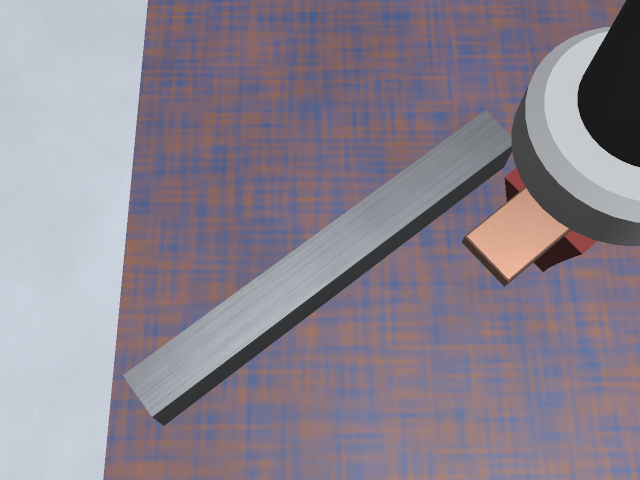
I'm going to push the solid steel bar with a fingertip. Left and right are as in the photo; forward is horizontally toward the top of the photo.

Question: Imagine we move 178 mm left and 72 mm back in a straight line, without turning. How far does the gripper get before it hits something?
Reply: About 112 mm
